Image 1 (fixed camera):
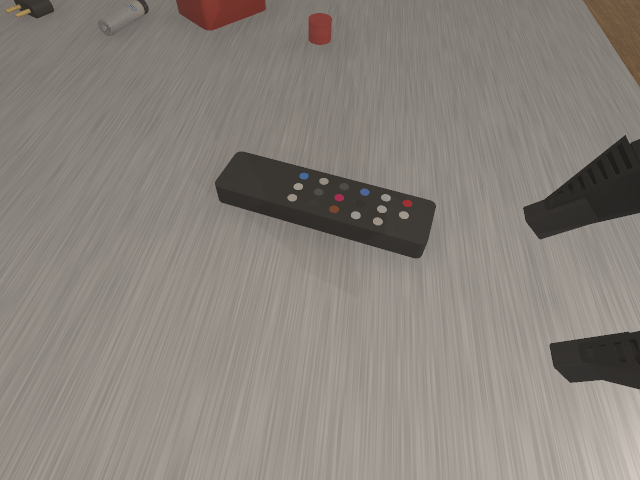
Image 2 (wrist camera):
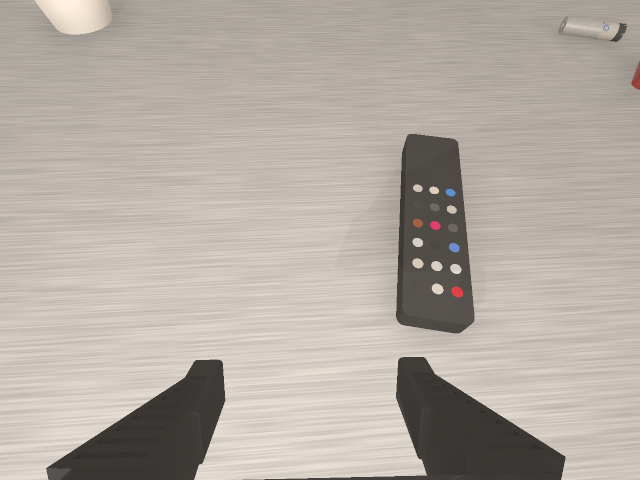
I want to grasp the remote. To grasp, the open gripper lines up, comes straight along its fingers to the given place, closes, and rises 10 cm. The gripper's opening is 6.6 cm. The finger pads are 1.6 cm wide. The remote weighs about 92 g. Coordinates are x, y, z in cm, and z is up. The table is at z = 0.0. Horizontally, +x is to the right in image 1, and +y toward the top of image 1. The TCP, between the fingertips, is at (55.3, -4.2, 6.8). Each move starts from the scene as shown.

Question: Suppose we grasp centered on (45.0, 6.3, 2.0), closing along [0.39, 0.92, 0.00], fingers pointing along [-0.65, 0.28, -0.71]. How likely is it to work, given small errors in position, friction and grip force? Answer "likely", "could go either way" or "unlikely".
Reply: could go either way

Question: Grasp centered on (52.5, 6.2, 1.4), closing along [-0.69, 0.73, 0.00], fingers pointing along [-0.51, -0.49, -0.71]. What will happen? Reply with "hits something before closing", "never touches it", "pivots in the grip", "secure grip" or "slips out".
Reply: slips out

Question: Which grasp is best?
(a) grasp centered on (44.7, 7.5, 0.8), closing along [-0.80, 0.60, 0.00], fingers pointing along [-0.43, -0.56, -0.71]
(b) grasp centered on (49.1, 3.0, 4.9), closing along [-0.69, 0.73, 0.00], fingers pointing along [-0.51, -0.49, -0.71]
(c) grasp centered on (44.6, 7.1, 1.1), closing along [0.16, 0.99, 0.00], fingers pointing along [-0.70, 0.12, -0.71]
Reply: (c)

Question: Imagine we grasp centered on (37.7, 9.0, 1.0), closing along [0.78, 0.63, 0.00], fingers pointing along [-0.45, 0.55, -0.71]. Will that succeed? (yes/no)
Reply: no

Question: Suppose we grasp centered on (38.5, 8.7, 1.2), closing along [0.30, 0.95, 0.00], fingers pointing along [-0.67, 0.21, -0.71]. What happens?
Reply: It's held firmly, and lifts cleanly.

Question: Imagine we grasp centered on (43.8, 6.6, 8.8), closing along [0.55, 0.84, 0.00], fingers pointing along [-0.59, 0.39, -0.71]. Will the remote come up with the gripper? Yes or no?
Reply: No

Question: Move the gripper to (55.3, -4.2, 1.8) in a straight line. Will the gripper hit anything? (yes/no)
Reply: no

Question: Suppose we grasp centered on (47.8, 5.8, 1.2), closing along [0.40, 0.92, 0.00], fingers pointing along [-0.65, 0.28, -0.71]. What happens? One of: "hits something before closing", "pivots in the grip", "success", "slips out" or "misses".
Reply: success

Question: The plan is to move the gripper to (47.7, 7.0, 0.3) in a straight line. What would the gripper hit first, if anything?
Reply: The remote

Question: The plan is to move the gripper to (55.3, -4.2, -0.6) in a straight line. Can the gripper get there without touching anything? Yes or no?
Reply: No

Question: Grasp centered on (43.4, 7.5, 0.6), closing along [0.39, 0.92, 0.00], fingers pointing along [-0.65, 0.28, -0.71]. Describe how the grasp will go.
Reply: A finger hits the table on the way in.
